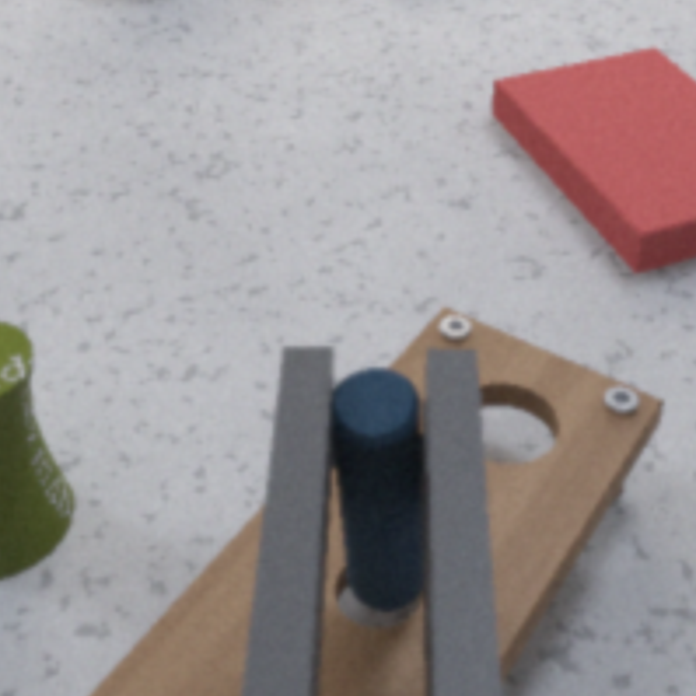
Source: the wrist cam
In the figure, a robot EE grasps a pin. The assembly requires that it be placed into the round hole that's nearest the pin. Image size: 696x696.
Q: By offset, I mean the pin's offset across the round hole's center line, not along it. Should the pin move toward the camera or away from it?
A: away
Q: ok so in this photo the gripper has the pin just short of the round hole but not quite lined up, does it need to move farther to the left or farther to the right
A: farther to the left
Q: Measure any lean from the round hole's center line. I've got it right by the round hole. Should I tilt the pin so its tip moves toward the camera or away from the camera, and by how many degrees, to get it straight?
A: Tip toward the camera, 11°
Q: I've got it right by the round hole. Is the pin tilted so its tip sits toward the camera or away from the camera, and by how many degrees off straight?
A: Tip away from the camera, 11°
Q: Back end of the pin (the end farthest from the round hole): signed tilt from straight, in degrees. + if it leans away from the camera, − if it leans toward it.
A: -11°
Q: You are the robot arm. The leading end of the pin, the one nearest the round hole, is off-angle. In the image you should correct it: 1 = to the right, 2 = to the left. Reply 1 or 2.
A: 2
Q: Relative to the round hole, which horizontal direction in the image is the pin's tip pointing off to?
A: Right
